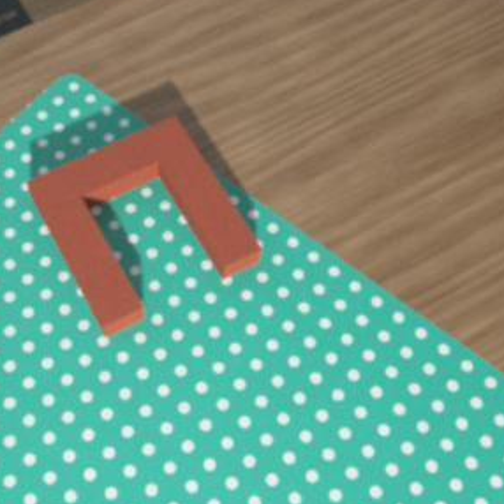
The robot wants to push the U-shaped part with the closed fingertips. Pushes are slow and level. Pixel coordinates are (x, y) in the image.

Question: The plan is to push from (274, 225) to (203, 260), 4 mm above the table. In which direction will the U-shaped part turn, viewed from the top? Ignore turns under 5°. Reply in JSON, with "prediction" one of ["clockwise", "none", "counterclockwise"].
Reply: {"prediction": "clockwise"}
